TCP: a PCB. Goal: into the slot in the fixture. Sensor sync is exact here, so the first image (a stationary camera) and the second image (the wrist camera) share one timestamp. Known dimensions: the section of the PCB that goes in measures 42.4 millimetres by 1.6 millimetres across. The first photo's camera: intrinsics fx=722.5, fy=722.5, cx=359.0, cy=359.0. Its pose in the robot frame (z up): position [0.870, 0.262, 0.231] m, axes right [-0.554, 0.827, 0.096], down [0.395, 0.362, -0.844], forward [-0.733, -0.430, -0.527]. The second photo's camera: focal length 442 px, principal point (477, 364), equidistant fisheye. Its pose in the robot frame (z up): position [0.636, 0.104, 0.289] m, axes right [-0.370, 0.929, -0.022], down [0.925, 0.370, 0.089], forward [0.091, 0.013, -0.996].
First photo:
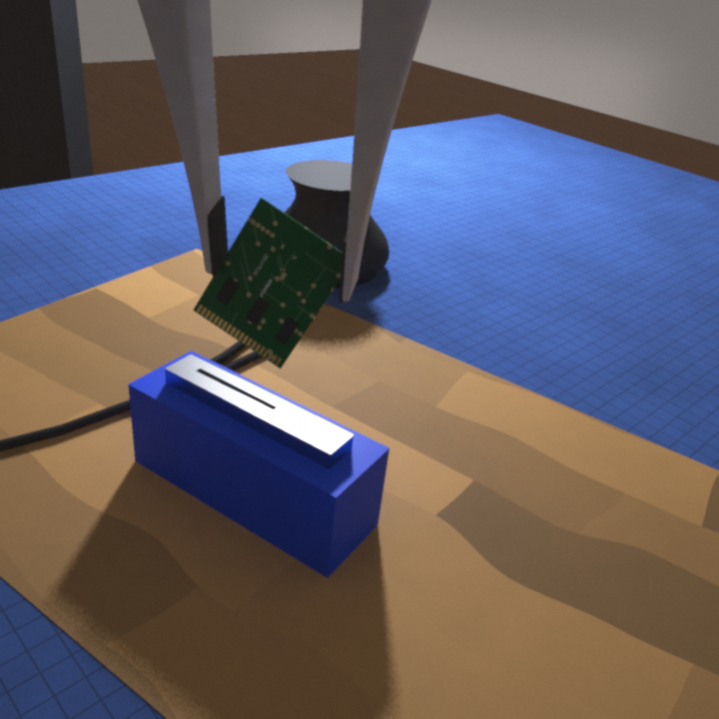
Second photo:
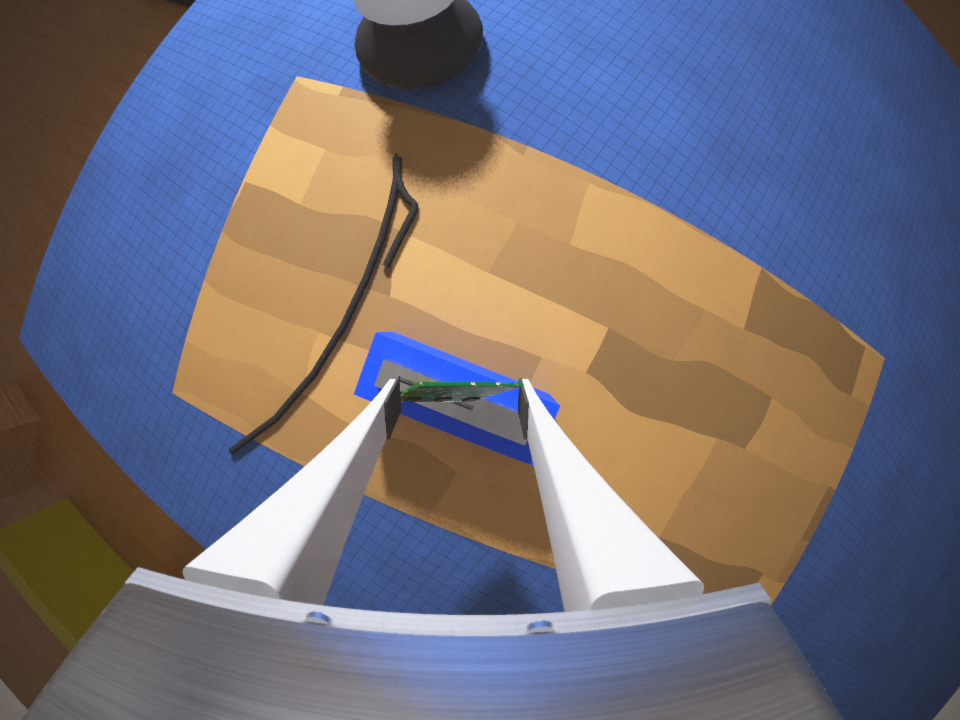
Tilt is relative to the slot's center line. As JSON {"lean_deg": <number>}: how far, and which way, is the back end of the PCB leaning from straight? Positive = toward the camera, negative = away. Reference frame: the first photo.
{"lean_deg": -7}
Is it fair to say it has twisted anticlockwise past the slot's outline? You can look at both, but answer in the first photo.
Yes
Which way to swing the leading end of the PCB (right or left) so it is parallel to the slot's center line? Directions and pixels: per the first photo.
Right
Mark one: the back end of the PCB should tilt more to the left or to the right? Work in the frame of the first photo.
left
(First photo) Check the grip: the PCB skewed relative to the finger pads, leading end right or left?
Left
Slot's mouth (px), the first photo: (235, 388)
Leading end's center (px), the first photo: (237, 339)
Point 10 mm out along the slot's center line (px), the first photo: (235, 368)
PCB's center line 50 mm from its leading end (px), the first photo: (302, 236)
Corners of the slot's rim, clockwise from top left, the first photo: (195, 370), (200, 368), (277, 407), (273, 410)
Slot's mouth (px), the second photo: (435, 393)
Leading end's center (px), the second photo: (430, 400)
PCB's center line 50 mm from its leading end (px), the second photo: (470, 385)
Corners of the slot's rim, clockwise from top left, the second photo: (398, 375), (473, 406), (471, 410), (397, 380)
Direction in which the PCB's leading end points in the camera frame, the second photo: [-0.40, 0.19, 0.90]
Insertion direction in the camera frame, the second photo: [0.02, -0.09, 1.00]
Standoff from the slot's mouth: 24.0 mm
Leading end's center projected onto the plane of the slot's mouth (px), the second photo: (435, 392)
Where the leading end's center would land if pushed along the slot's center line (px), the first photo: (236, 388)
